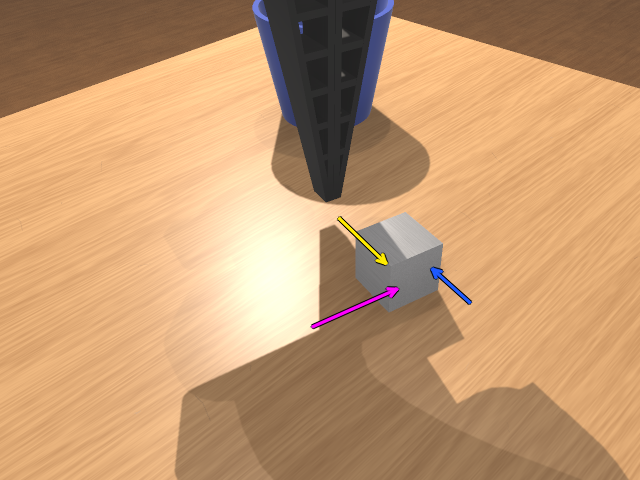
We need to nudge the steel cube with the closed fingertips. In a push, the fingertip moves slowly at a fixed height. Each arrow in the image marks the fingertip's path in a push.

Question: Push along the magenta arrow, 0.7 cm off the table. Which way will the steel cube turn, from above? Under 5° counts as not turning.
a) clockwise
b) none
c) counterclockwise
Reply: c
